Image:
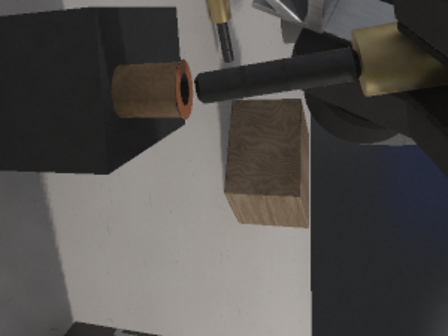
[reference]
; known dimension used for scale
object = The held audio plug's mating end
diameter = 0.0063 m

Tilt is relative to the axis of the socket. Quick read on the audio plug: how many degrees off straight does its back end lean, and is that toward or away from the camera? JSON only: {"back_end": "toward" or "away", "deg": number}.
{"back_end": "away", "deg": 6}
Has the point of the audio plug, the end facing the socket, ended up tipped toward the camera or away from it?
Toward the camera
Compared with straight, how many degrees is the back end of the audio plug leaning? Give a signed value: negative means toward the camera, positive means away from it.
+6°
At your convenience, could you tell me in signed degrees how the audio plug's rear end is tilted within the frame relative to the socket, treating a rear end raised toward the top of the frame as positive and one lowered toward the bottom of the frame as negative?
+8°
